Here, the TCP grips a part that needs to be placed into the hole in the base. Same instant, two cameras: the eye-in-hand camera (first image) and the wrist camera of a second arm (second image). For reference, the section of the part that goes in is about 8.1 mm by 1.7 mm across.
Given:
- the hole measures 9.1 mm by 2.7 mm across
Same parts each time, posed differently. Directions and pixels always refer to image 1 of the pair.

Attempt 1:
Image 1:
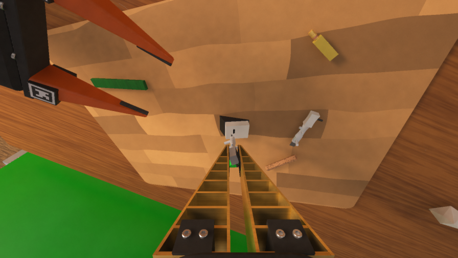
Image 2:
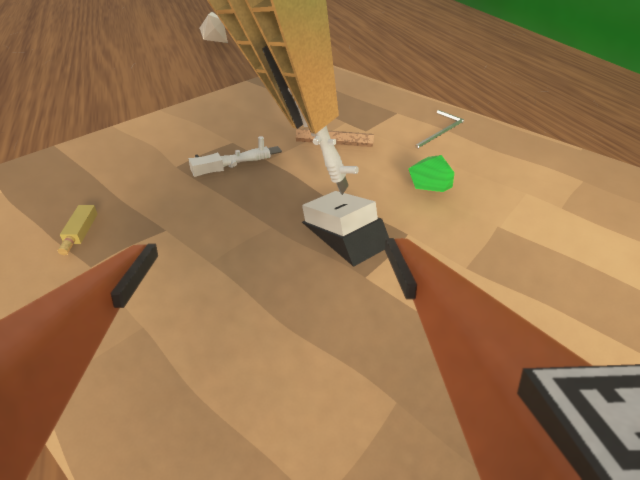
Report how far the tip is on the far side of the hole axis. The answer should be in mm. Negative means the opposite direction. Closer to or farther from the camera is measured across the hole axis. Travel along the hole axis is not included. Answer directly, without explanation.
0.7

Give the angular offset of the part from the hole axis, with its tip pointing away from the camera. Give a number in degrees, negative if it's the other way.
20
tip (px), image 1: (232, 136)

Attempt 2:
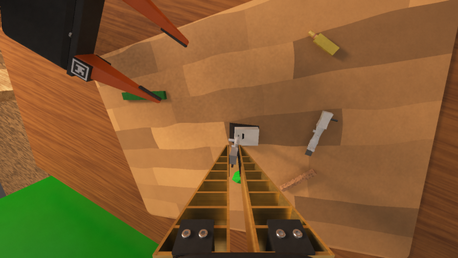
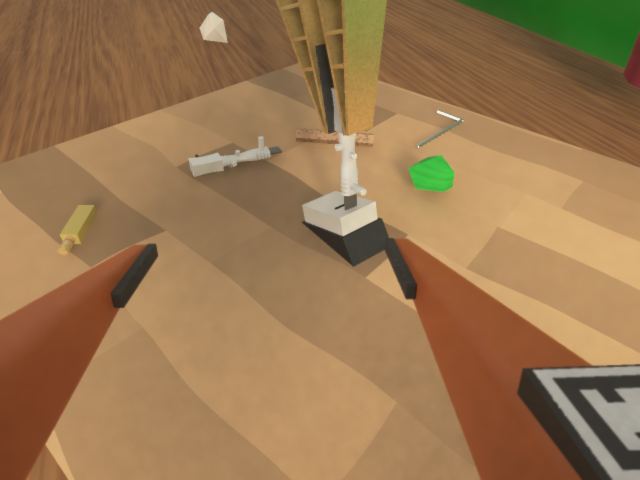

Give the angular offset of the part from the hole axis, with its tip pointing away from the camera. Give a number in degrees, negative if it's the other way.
2
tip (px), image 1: (238, 137)

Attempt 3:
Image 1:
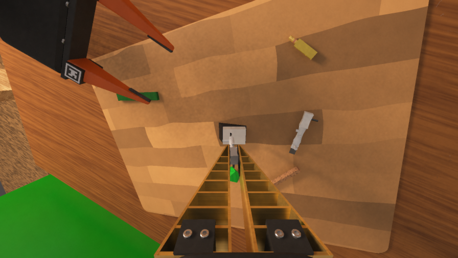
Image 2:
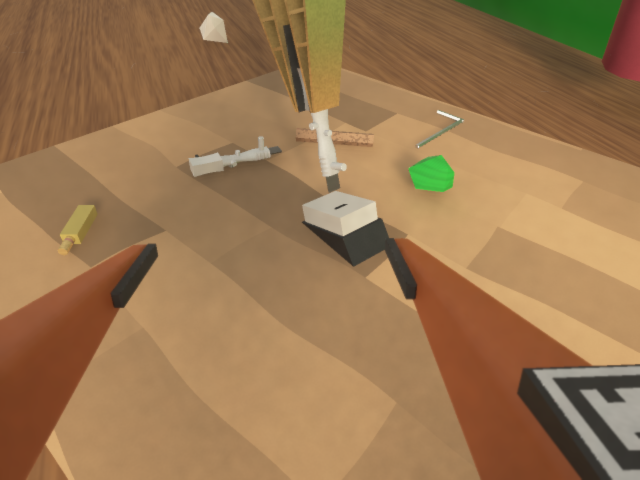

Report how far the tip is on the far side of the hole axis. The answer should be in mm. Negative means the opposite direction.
-2.8

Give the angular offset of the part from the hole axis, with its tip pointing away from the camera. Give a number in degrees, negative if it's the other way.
0
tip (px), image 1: (231, 136)

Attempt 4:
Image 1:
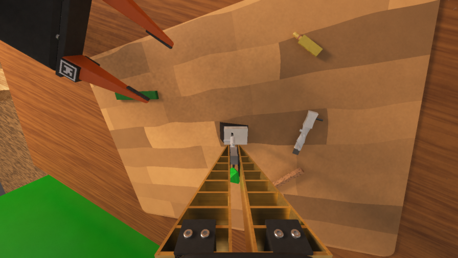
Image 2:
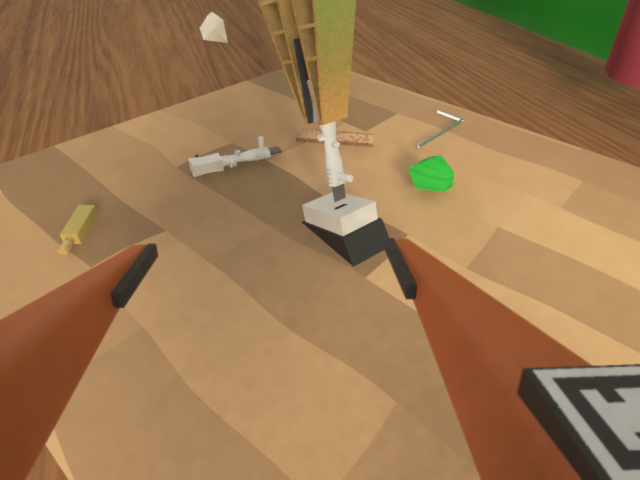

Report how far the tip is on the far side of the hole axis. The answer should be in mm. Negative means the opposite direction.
0.0

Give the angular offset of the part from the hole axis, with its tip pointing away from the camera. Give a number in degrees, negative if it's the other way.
0
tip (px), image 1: (232, 136)

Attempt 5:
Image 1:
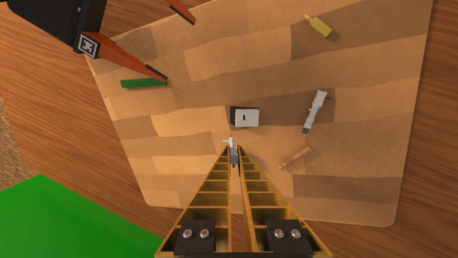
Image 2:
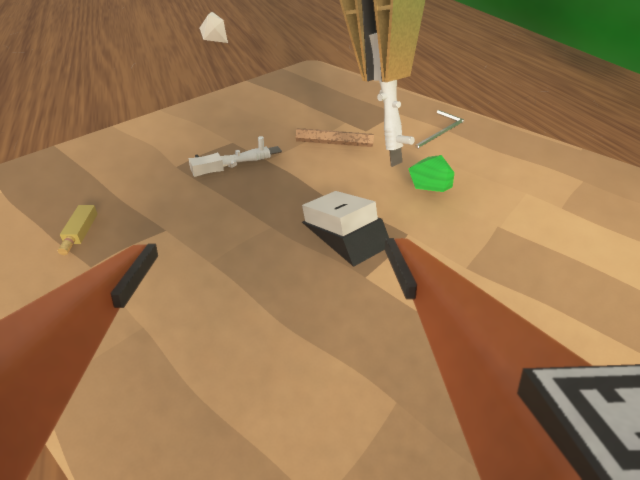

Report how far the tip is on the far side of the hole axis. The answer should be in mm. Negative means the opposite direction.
15.4

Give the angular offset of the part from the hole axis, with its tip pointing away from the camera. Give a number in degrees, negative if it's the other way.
2
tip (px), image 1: (231, 137)

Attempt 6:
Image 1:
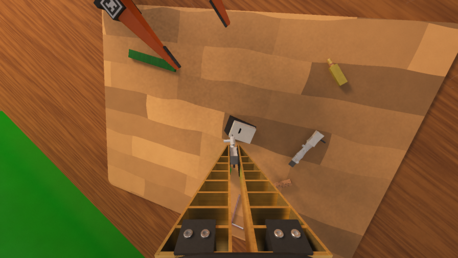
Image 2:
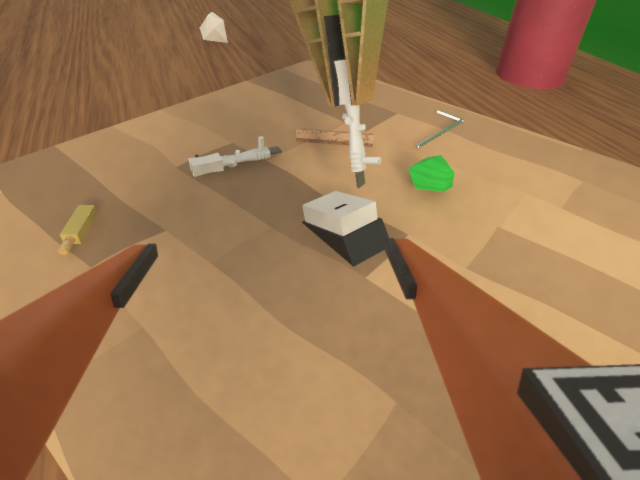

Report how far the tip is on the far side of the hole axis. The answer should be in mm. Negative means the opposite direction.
2.4

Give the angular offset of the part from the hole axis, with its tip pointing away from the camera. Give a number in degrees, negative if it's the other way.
-1
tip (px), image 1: (232, 136)
